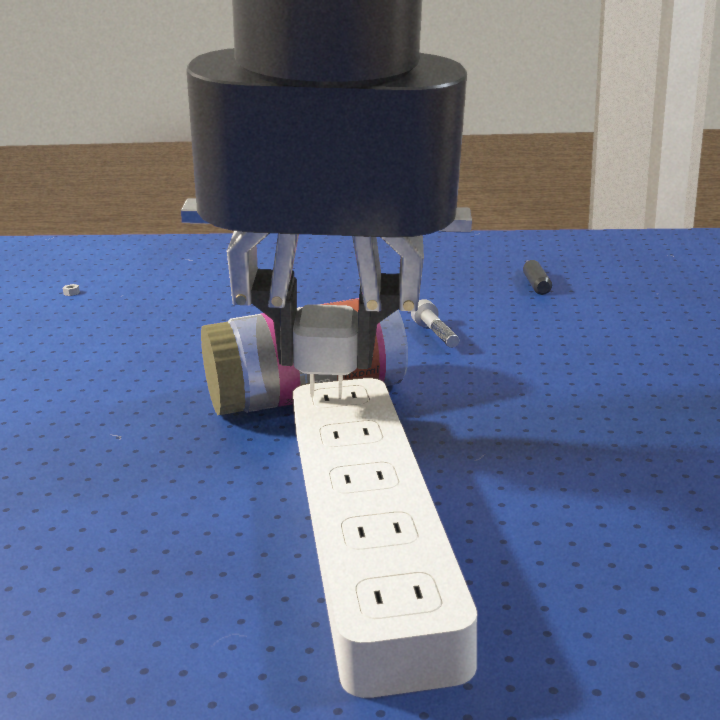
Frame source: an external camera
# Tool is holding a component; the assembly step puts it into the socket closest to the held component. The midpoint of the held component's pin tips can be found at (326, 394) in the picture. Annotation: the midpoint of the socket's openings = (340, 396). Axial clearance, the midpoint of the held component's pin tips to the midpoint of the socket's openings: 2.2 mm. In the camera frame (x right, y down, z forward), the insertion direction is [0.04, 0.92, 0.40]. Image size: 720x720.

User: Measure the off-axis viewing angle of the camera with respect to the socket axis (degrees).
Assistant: 64

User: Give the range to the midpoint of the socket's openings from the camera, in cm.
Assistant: 42.7 cm

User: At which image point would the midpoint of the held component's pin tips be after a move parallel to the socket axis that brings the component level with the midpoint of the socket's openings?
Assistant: (326, 398)

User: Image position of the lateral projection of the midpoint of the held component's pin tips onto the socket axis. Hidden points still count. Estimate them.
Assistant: (339, 391)

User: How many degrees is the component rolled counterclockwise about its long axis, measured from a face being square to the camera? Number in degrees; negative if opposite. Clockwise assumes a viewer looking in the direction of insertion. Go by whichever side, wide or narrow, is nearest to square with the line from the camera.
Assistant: -4

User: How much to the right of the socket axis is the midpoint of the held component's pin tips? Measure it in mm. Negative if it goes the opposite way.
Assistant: -6.2

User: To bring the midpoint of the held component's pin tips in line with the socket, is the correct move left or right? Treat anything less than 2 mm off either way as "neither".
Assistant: right

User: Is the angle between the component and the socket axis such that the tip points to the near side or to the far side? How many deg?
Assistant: 8 deg to the far side

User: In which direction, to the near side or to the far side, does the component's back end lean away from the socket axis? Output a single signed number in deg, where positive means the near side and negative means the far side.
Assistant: 8

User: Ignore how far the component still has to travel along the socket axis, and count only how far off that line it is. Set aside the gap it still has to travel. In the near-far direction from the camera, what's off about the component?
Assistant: It's too near the camera.

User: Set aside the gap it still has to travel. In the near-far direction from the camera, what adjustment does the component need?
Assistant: Move it farther from the camera.

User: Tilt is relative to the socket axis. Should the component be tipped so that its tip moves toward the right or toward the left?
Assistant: Its tip should move toward the right.
